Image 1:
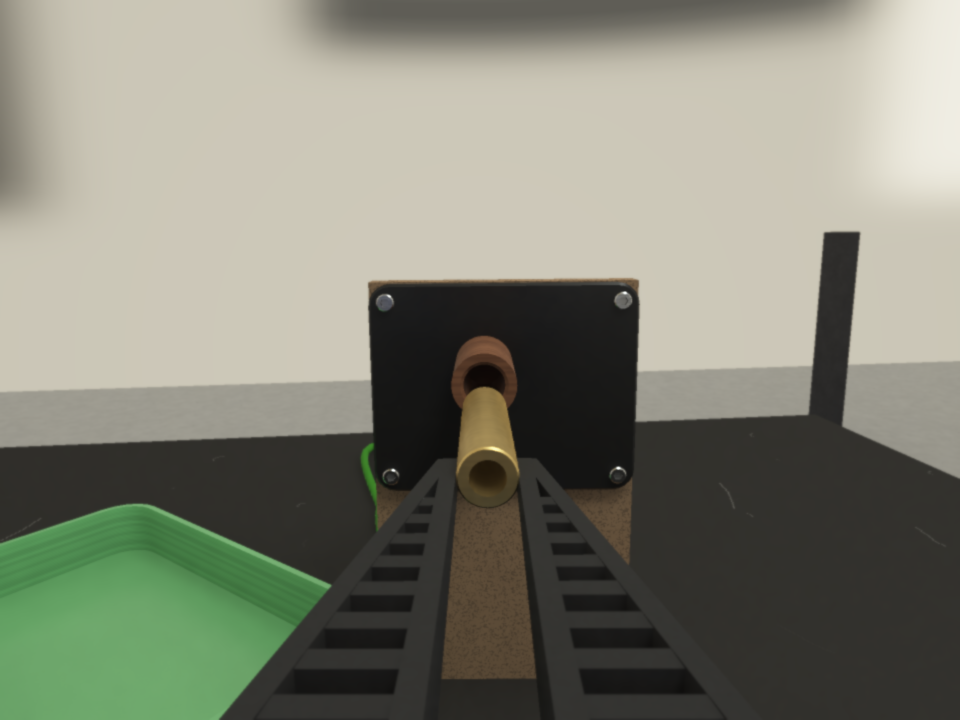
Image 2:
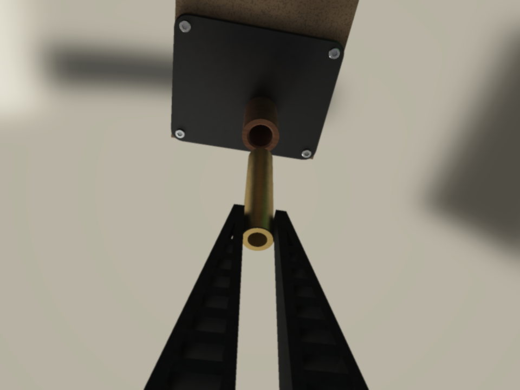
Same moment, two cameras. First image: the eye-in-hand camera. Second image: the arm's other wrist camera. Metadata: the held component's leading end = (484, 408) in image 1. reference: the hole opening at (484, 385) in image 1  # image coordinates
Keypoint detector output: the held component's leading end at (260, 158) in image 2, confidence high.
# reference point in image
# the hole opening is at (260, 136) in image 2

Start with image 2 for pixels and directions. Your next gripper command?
It's lined up and straight, so push it straight in.
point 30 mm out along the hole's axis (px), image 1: (484, 417)
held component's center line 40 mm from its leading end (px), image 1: (487, 462)
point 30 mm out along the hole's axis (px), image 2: (260, 169)
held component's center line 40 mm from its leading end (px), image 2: (258, 222)
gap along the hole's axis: 22 mm
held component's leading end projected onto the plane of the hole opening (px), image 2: (260, 135)
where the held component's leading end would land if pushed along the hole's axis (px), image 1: (484, 386)
